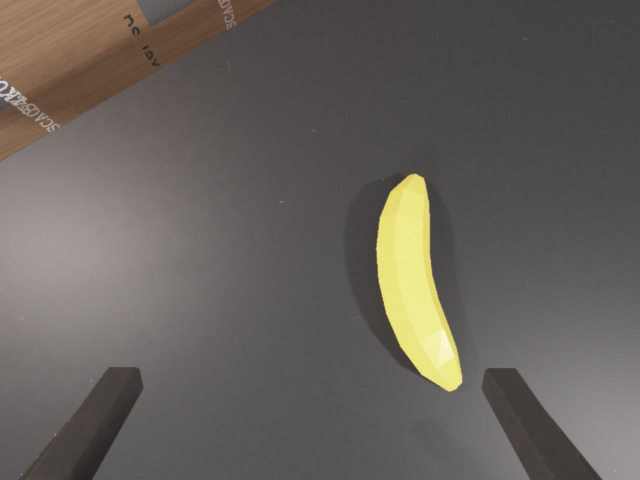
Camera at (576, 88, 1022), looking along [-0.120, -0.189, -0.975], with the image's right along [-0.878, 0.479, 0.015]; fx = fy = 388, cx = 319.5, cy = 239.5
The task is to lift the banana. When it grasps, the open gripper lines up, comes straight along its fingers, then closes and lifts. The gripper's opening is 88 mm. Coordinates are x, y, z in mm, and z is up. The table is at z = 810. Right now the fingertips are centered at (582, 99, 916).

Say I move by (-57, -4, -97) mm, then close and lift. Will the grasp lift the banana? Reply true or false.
true

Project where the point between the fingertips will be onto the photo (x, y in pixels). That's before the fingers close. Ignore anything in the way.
(405, 292)

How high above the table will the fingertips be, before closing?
10 mm
